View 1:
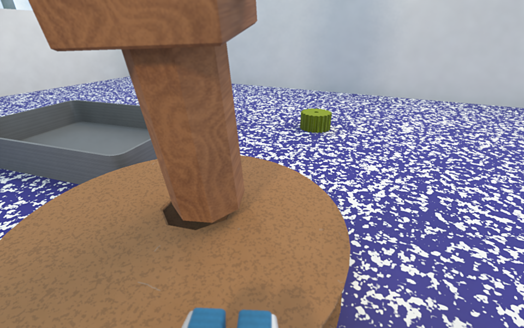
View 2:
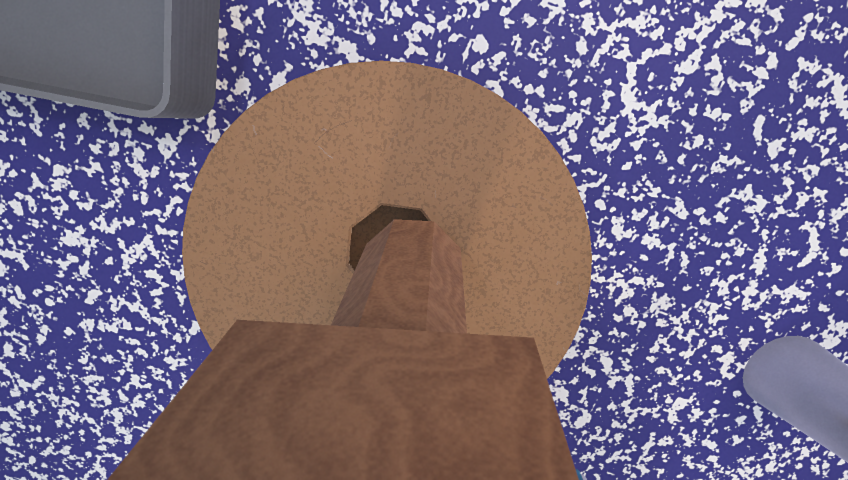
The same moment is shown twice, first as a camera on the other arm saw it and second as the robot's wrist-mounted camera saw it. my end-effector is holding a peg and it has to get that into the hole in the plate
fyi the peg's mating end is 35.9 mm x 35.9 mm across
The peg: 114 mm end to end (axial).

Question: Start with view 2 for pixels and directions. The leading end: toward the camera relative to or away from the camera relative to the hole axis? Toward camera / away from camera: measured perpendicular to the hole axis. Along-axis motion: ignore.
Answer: away
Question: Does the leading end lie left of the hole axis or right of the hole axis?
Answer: right
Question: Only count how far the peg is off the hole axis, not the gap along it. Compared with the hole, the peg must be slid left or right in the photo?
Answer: Left
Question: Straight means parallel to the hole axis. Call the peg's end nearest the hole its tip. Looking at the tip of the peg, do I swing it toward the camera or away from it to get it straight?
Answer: Away
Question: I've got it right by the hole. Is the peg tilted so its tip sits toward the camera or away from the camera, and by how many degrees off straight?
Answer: Tip toward the camera, 8°
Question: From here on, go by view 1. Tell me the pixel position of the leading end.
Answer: [209, 197]
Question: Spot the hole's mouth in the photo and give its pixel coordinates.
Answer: [199, 205]
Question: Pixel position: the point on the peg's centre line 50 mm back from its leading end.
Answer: [189, 109]
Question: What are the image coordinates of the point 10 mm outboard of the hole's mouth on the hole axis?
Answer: [196, 190]
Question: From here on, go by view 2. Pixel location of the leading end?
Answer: [412, 263]
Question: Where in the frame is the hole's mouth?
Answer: [395, 252]
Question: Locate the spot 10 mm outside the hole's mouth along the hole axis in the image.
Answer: [393, 260]
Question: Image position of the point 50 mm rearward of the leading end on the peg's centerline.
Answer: [399, 345]
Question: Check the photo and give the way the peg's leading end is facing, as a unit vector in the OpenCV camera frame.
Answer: [0.06, -0.40, 0.92]
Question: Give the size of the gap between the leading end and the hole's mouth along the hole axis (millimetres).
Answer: 7.3 mm
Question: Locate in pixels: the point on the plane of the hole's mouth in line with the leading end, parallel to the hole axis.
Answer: [413, 257]
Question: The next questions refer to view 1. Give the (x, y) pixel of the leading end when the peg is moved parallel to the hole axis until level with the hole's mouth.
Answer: [210, 208]
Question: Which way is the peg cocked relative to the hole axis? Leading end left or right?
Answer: right
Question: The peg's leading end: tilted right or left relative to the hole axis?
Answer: right
